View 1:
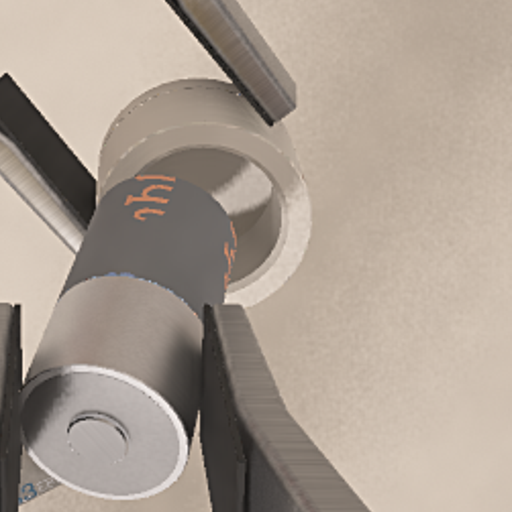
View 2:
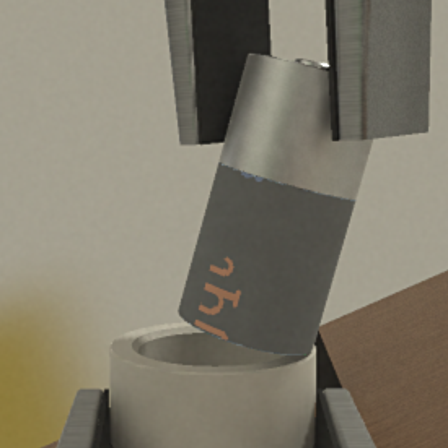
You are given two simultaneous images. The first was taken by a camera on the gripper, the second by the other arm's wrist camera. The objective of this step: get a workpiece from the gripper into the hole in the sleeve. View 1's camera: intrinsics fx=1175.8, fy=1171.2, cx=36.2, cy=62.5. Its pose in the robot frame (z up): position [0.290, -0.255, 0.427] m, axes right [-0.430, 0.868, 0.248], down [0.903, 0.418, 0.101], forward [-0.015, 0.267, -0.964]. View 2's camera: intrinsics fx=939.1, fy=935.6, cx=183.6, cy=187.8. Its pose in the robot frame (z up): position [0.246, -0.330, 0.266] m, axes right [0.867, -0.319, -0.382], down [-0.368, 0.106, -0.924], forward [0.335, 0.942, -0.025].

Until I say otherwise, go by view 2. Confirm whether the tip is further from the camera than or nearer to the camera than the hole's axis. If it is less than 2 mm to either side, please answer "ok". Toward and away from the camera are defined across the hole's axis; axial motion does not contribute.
Nearer

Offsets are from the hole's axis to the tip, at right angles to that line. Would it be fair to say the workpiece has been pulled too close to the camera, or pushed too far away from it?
pulled

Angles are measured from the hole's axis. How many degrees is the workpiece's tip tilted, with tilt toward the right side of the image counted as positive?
-15°

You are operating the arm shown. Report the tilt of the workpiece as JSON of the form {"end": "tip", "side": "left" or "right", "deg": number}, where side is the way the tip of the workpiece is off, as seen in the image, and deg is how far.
{"end": "tip", "side": "left", "deg": 15}

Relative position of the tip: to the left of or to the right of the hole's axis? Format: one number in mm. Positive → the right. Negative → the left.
6

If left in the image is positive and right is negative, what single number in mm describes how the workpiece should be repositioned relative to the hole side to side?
+6 mm
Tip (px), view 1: [163, 234]
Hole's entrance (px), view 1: [202, 222]
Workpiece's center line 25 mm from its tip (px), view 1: [135, 323]
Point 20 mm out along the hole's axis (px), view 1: [209, 276]
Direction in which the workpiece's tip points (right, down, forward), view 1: [0.28, -0.46, 0.84]
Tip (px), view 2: [244, 330]
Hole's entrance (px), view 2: [212, 344]
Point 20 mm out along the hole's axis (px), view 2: [212, 241]
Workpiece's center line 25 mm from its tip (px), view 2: [280, 202]
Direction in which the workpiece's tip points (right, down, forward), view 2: [-0.26, 0.96, 0.10]
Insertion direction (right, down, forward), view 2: [0.00, 1.00, 0.09]
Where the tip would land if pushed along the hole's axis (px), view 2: [244, 349]
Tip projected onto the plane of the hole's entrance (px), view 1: [163, 225]

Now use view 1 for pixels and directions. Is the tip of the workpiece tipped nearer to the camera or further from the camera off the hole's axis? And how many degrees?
Nearer, 8°
